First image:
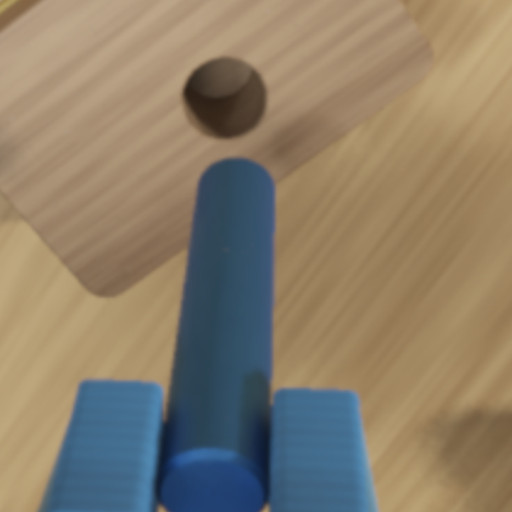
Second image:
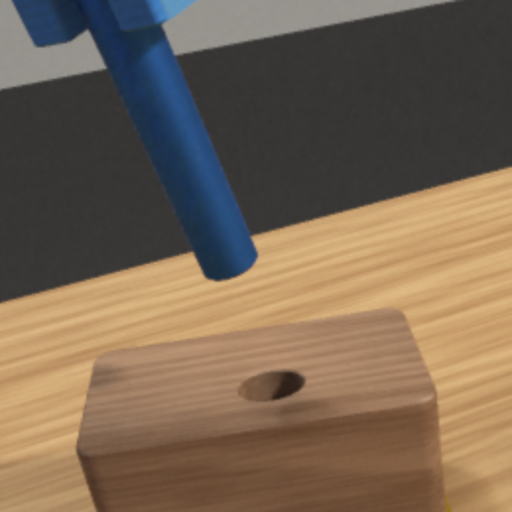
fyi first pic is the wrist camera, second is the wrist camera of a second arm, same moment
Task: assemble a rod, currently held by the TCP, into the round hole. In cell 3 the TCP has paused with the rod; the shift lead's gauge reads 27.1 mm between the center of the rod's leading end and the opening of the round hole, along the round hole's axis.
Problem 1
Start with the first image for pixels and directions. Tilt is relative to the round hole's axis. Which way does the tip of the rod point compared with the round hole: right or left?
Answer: Right
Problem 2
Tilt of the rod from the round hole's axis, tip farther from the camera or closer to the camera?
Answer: Closer
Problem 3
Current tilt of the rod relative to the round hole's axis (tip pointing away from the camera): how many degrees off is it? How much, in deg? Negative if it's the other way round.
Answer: -10
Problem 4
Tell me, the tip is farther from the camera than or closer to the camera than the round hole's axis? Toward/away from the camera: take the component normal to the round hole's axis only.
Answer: Farther
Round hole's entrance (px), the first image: (224, 99)
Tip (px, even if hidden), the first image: (236, 188)
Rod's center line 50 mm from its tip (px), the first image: (214, 467)
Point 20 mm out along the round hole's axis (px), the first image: (232, 138)
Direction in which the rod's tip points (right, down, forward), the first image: [0.04, -0.46, 0.89]
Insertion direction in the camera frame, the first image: [-0.08, -0.28, 0.96]
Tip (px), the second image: (232, 266)
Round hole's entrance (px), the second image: (270, 384)
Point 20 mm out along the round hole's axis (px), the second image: (253, 292)
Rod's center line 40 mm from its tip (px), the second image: (134, 48)
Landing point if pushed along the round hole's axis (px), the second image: (257, 395)
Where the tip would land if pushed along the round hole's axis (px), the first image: (224, 128)
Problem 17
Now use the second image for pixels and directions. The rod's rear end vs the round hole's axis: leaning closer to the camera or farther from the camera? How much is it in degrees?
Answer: Closer, 5°
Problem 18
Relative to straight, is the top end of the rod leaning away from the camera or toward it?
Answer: It leans 5 degrees toward the camera.
